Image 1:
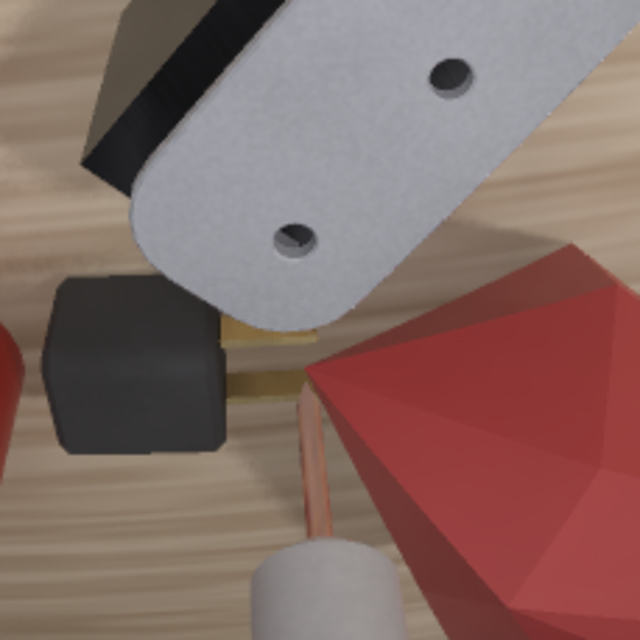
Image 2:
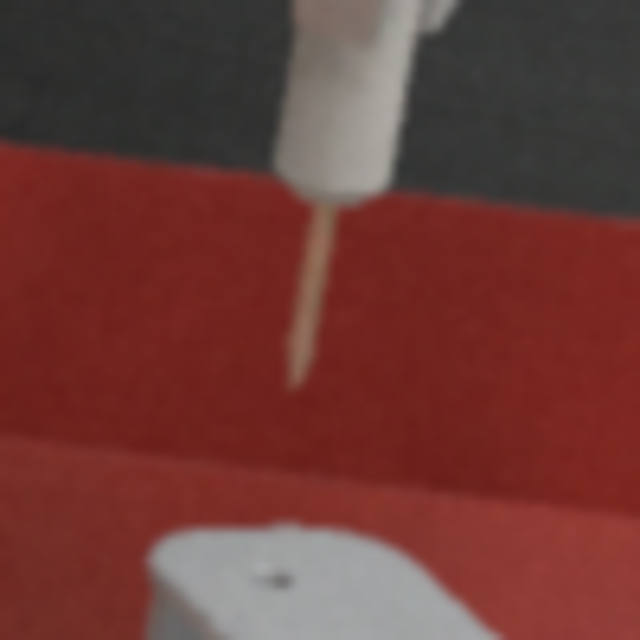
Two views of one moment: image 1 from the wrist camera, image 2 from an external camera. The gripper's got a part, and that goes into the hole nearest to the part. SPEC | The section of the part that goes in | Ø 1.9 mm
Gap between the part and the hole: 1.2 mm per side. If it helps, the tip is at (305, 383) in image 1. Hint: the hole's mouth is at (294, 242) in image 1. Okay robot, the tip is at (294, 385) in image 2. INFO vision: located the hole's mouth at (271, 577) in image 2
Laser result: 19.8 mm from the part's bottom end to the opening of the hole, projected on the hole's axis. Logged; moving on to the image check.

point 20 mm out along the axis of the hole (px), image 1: (305, 376)
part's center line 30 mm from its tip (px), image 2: (345, 90)
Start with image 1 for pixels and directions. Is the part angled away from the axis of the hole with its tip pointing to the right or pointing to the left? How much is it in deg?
0 deg
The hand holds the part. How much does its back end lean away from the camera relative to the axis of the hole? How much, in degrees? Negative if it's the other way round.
0
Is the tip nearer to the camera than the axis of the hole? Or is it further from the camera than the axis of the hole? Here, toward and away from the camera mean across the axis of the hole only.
further
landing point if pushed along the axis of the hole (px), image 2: (261, 574)
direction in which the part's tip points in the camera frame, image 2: [-0.07, 0.93, 0.37]
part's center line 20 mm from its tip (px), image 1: (322, 567)
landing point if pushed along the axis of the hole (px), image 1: (294, 250)
